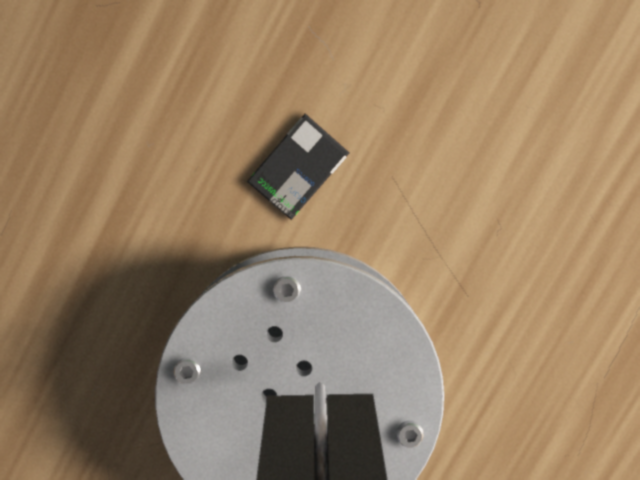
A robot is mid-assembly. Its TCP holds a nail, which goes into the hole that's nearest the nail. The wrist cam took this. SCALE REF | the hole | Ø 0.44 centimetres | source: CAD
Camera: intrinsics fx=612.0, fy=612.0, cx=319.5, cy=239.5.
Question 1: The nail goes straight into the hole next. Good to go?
No. Shift the nail 4.0 mm left. Then push it straight in.
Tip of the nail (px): [319, 382]
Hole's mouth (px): [304, 368]
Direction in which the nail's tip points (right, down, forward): [-0.01, -0.12, 0.99]
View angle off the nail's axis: 20°
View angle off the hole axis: 19°
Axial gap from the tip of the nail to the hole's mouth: 10.9 mm
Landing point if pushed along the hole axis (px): [319, 367]
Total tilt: 0°
